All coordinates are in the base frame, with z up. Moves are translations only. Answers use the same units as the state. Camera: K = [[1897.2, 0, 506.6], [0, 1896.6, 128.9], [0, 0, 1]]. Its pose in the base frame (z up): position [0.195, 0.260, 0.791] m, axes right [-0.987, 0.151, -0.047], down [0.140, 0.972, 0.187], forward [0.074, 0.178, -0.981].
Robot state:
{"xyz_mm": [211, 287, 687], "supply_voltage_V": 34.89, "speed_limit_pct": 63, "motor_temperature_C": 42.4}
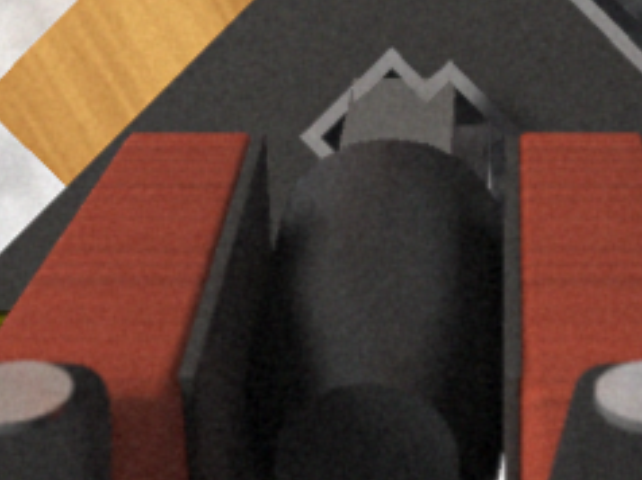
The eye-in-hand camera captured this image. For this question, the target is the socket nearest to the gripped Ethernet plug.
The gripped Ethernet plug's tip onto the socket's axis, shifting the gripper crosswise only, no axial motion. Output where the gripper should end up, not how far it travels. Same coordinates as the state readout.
[210, 288, 687]

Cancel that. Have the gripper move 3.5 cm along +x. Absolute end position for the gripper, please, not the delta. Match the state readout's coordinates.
[246, 287, 687]

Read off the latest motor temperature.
42.4 C
